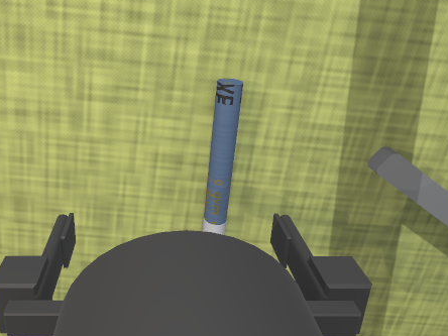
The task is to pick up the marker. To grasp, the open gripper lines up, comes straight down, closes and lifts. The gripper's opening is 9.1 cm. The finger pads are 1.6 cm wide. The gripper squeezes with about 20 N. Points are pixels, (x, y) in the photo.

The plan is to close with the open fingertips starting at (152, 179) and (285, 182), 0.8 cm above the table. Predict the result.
It's held firmly, and lifts cleanly.
